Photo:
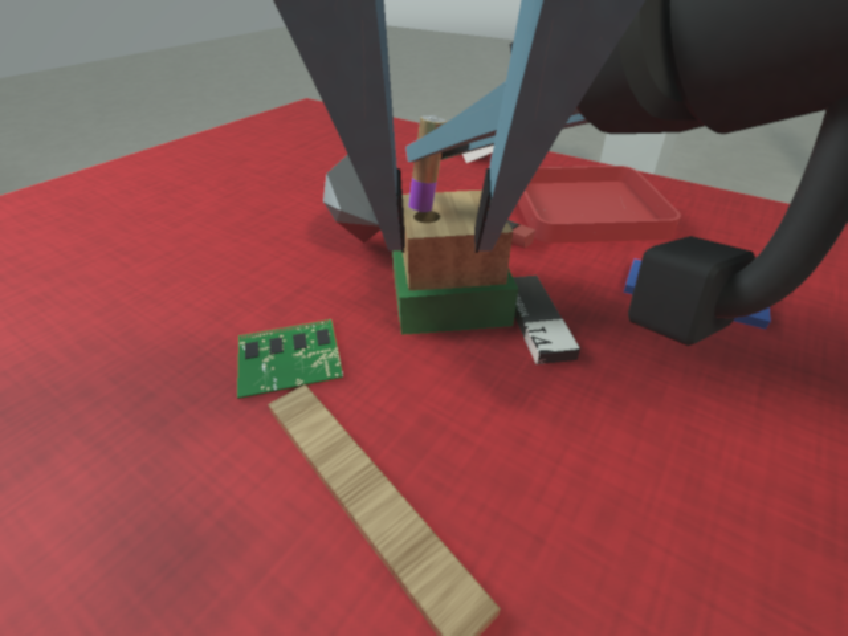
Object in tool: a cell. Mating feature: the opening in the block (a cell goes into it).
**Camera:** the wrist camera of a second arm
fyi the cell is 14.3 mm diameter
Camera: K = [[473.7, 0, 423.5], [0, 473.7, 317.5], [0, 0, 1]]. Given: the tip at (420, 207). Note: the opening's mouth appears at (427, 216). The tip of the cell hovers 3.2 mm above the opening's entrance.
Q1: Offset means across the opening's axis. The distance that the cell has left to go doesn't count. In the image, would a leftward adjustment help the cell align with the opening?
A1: No
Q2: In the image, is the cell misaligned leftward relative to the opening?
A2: Yes
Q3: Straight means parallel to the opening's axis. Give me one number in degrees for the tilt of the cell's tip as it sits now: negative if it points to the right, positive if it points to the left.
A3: +9°
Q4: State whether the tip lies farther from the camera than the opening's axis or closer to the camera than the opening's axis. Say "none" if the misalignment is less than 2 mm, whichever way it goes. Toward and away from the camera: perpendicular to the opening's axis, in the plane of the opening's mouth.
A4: farther
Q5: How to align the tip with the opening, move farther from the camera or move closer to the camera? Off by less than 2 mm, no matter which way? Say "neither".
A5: closer
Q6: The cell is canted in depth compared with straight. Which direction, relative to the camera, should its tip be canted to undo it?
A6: Away from the camera
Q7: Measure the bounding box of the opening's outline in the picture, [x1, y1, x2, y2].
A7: [413, 210, 440, 223]
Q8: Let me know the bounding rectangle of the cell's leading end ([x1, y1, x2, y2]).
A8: [408, 203, 432, 212]
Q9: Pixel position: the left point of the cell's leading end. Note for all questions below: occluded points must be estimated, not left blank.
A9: (408, 205)
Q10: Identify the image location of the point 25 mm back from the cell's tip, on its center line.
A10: (426, 165)
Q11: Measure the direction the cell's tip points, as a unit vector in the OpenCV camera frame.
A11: [-0.15, 0.82, 0.55]
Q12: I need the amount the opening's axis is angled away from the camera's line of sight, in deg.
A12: 62
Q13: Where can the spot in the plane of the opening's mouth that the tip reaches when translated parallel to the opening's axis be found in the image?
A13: (420, 212)
